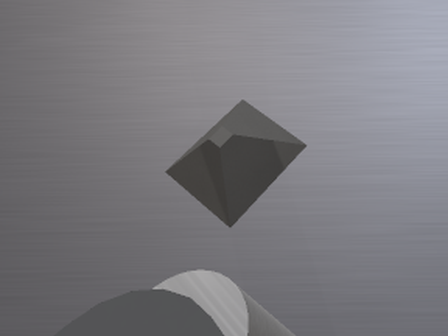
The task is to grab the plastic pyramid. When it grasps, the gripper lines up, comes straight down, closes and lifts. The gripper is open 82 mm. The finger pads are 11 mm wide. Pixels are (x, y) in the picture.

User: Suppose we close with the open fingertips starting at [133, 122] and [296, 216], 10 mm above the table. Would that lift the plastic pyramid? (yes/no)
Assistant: no
